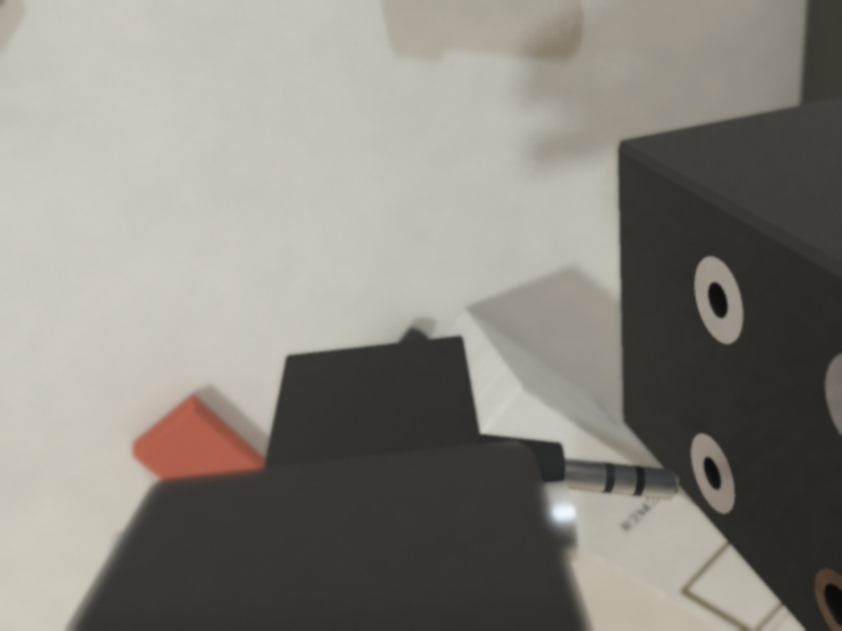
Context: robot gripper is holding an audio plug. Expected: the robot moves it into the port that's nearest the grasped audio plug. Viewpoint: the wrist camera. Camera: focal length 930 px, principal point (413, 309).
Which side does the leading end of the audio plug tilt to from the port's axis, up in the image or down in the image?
Down
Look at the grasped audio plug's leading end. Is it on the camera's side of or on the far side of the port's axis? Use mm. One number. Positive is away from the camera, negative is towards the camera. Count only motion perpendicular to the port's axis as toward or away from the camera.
2.1
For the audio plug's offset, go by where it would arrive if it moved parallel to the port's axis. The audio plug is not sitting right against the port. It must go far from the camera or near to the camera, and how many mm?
Near to the camera, by 2.1 mm.
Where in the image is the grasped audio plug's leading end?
(675, 484)
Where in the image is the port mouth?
(712, 473)
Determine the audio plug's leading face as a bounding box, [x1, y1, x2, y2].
[670, 474, 679, 495]
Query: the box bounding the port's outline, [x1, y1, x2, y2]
[703, 456, 721, 490]
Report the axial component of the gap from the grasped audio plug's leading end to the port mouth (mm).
3.9 mm
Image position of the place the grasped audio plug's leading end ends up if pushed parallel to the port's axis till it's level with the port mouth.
(705, 476)
